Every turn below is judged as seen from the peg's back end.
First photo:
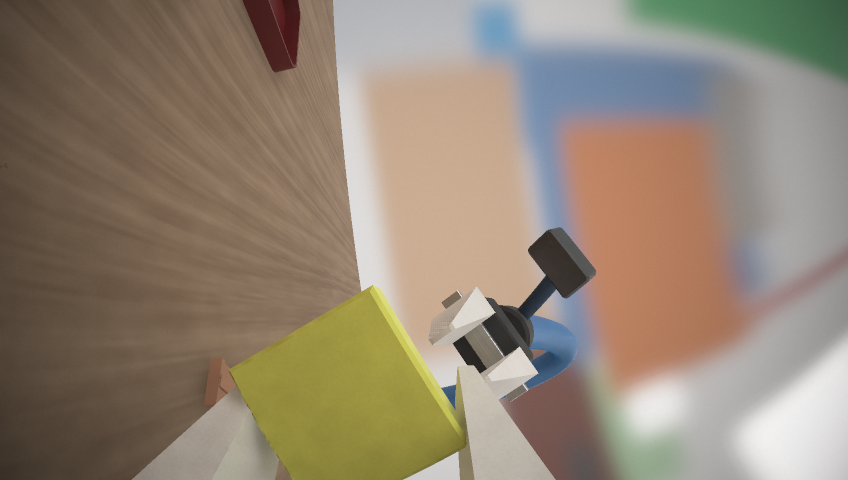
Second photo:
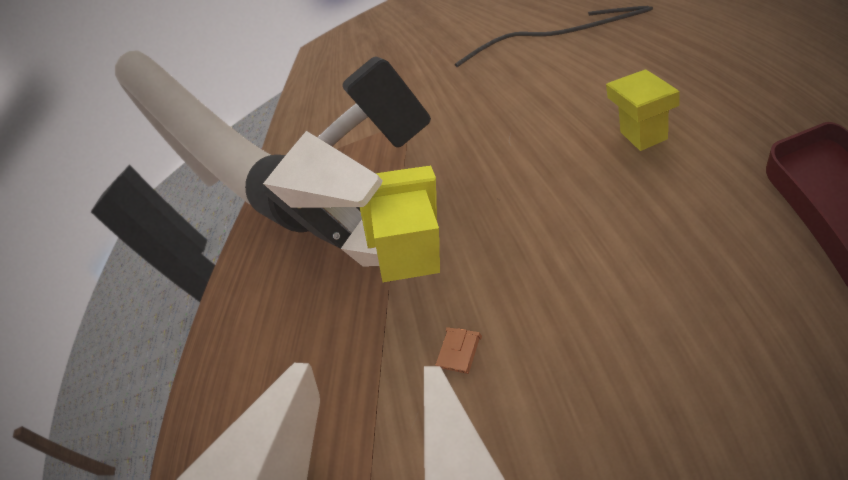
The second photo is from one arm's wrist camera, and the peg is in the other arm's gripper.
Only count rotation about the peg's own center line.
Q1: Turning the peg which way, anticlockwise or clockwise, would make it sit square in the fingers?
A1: clockwise

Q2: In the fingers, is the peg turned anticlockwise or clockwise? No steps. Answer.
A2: anticlockwise
